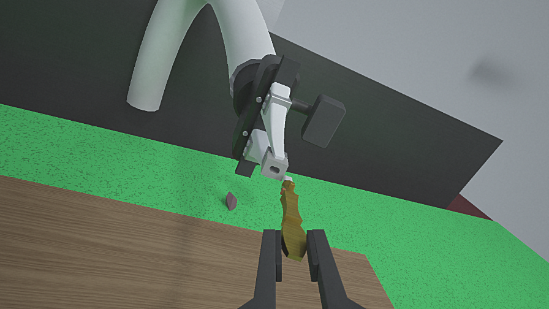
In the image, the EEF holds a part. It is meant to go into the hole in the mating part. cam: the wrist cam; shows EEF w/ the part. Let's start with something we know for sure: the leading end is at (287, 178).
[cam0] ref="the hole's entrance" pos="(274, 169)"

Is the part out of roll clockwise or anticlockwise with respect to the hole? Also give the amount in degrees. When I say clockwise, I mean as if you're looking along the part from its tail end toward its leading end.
Hard to tell from this view: somewhere between 9° clockwise and 19° anticlockwise. A closer look or another angle would help.
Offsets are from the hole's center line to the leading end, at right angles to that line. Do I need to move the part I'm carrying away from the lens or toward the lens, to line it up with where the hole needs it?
I need to move it toward the lens.
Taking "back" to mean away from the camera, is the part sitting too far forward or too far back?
too far back
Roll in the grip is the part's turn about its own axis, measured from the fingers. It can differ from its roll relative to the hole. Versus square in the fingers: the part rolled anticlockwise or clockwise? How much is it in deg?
Can't tell exactly from this view: probably between 38° clockwise and 10° clockwise. A closer look or another angle would help.
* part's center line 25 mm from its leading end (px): (289, 198)
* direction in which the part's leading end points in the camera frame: [0.00, -0.38, 0.93]
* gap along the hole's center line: 0.6 mm
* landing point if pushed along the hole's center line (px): (287, 178)
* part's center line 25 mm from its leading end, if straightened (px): (289, 198)
